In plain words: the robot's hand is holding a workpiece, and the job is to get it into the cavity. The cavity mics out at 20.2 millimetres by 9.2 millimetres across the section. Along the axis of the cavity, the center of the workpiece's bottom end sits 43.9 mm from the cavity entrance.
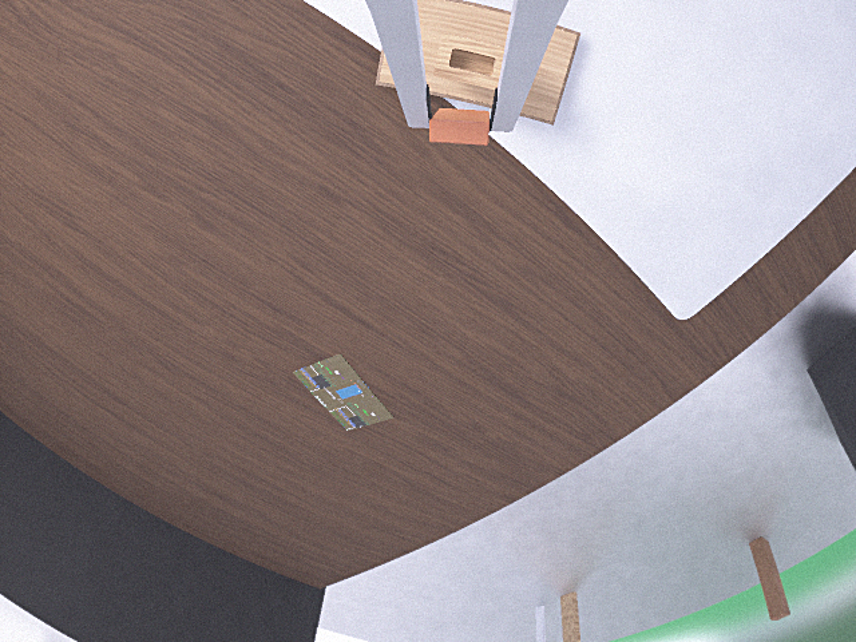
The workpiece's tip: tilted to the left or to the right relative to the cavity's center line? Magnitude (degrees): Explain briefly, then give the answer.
Tip at [463, 118]
20 mm back along its center line: [460, 127]
If it were straight, that would be at [463, 129]
The difference has a component of 3.1 px to the left
At about 3.07 px/mm, that's 3.1 / 3.07 = 1.0 mm
Its tail end leans asin(1.0 / 20) = 3° that way, so its tip points to the right
Answer: right, 3 degrees

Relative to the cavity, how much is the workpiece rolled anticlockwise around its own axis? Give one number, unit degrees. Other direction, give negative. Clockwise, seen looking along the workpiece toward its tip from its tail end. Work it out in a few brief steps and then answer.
Across its tip, its midline runs from [440, 117] to [487, 120]
Matched to the cavity, that would run from [440, 113] to [486, 124]
So it's rolled about 11° anticlockwise
Answer: 11

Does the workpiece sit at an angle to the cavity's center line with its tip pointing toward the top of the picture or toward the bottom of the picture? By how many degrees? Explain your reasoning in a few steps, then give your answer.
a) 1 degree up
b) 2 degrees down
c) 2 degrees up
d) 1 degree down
Tip at [463, 118]
20 mm back along its center line: [460, 127]
If it were straight, that would be at [463, 129]
The difference has a component of 2.0 px toward the top of the picture
At about 2.91 px/mm, that's 2.0 / 2.91 = 0.7 mm
Its tail end leans asin(0.7 / 20) = 2° that way, so its tip points toward the bottom of the picture
Answer: b

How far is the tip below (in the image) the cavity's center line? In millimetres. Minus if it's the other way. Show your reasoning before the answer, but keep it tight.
Tip at [463, 118], cavity at [472, 62]
Gap along the axis ≈ 43.9 mm
Pushed straight in, it lands at [463, 101]
Its miss has a component of 40.1 px toward the bottom of the picture
Scale that way ≈ 2.09 px/mm
Offset = 40.1 / 2.09 = 19.2 mm
Answer: 19.2
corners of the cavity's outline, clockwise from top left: [452, 47], [496, 58], [491, 76], [448, 66]
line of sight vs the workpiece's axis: 9 degrees
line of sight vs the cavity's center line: 3 degrees
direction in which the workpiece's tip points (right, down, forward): [0.13, -0.57, 0.81]
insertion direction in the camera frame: [0.08, -0.60, 0.80]
